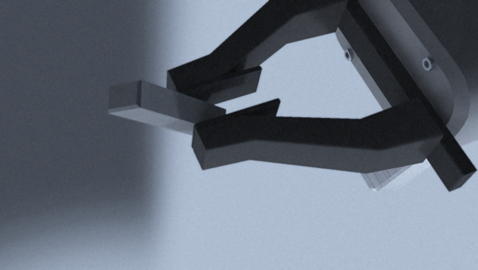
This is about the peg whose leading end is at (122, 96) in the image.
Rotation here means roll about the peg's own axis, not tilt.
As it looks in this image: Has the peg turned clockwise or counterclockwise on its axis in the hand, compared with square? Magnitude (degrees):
clockwise, 30°
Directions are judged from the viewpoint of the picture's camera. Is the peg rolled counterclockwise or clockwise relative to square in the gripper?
clockwise
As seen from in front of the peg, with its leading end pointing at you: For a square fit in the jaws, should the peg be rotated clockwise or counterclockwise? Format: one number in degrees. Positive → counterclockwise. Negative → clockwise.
30
